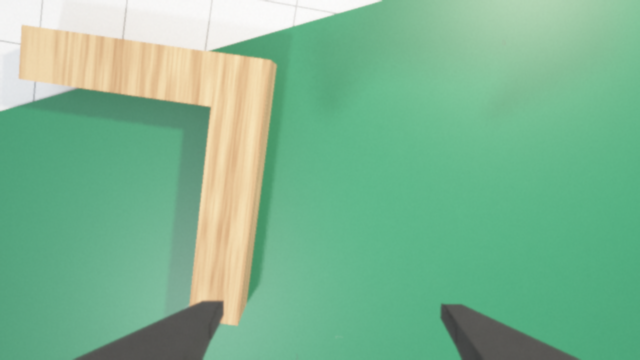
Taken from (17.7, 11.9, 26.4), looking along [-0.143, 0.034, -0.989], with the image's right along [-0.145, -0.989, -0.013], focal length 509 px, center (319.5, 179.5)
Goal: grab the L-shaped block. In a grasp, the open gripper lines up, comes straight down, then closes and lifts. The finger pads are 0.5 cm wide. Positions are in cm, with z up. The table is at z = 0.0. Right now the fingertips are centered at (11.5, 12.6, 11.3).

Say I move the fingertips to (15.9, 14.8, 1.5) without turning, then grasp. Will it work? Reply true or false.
true

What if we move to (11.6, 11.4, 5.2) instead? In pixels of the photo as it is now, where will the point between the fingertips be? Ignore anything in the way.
(358, 246)

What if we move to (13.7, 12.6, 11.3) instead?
(321, 240)
